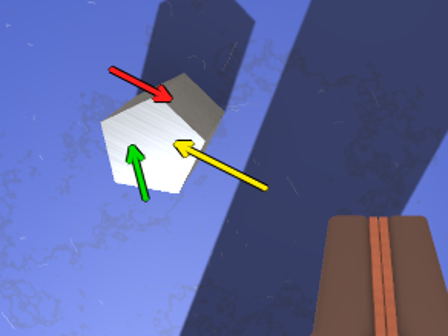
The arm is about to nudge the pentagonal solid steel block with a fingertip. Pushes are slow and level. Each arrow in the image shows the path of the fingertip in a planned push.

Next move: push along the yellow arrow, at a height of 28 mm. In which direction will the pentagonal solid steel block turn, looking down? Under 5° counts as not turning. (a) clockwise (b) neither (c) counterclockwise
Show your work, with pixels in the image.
The push goes from [265, 188] to [177, 143].
In the image, it goes mostly left.
The center of mass is at [166, 131]. Projected to the push's height, it's at [161, 137].
The push's line passes through the center of mass.
Pushing left, through the center of mass, slides it with almost no turn.
Answer: b
